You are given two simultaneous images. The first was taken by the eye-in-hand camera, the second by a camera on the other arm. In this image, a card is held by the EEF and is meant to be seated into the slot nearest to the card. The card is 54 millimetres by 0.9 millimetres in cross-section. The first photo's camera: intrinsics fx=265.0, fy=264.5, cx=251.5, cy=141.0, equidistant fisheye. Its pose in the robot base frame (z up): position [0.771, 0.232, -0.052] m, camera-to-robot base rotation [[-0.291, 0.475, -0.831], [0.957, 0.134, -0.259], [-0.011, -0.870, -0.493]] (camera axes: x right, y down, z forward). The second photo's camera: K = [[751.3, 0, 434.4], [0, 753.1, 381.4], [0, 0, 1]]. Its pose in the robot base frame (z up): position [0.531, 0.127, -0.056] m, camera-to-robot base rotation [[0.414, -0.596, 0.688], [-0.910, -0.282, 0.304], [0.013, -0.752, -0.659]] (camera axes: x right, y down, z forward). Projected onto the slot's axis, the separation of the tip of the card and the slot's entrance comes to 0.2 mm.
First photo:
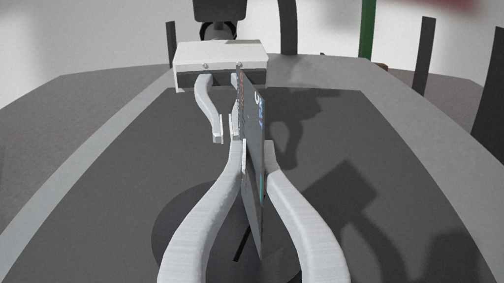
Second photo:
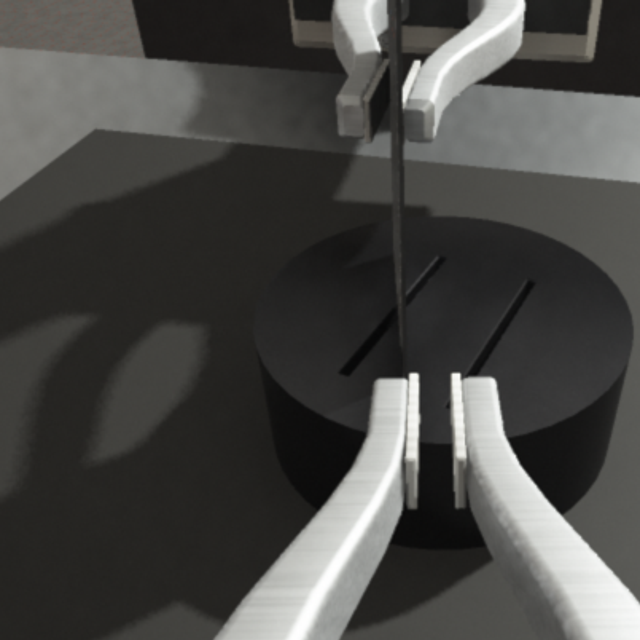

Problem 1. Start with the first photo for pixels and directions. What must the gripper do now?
Twist the card 29° clockwise, as seen from its top. Then slide it straight in.
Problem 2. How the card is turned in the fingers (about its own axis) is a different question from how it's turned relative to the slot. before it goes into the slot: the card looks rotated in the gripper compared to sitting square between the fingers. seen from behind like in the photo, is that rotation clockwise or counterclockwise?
counterclockwise
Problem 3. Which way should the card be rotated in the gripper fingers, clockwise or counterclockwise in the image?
Clockwise
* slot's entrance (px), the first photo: [251, 224]
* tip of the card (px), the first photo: [250, 224]
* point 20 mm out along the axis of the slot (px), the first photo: [250, 199]
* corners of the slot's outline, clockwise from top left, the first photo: [261, 194], [264, 195], [237, 261], [233, 260]
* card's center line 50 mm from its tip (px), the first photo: [248, 152]
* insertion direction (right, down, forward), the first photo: [0.01, 0.87, 0.49]
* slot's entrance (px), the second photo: [398, 309]
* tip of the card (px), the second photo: [399, 309]
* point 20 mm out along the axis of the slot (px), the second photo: [396, 241]
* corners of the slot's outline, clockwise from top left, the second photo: [438, 256], [445, 258], [348, 375], [340, 372]
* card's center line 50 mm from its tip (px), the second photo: [395, 115]
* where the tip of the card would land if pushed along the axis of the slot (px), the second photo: [399, 310]
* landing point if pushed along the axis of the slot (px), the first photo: [250, 224]
